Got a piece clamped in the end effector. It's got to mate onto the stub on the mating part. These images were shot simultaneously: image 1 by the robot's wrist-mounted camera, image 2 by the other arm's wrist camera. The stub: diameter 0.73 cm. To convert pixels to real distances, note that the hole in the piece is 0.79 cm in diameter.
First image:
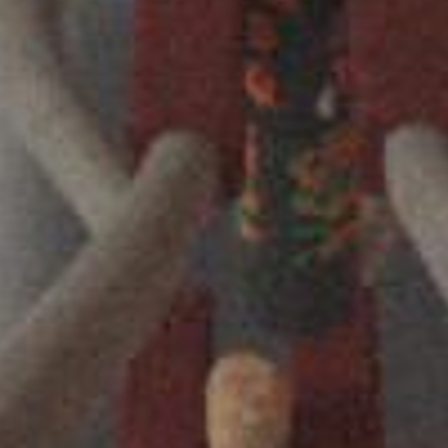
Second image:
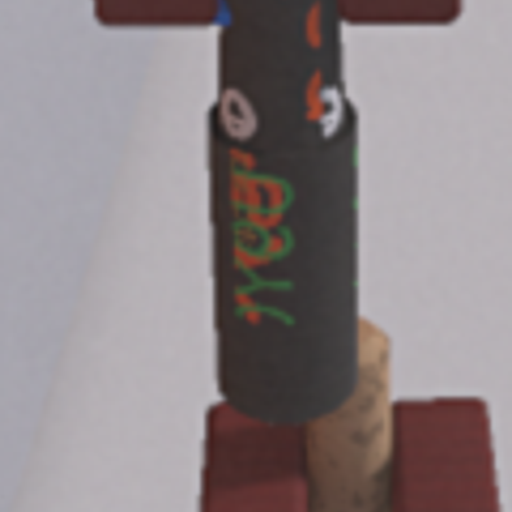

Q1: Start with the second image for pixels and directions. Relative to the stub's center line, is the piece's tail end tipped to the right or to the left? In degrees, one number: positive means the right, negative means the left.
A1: 0
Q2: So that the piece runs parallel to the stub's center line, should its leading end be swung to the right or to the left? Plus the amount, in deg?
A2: 0°
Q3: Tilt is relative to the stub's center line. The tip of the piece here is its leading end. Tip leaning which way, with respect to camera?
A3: Away from the camera.
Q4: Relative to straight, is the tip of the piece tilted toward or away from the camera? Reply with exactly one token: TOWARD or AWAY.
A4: AWAY
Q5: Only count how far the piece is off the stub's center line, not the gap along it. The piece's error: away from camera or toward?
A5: Toward the camera.
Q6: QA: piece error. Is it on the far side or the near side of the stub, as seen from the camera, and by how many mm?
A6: Near side, 8 mm
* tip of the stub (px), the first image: (247, 378)
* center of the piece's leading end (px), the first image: (300, 291)
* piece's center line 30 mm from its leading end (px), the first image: (295, 42)
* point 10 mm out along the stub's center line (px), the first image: (244, 307)
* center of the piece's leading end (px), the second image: (287, 380)
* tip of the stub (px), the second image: (347, 330)
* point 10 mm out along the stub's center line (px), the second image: (346, 225)
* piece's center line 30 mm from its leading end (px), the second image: (280, 53)
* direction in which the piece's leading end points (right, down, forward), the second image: [-0.01, 0.90, 0.44]
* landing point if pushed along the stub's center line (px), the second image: (287, 387)
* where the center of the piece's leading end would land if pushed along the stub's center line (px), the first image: (300, 295)
